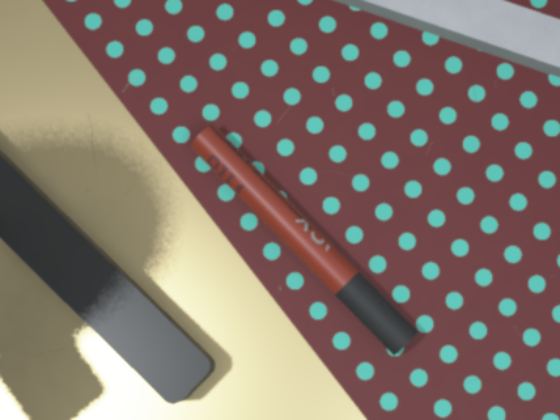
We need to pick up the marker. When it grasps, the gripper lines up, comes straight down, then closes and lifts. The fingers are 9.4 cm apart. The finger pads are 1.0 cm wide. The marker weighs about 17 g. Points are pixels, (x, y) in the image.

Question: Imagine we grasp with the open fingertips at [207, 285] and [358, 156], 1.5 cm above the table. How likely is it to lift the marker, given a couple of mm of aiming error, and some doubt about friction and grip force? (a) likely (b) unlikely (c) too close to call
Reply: b
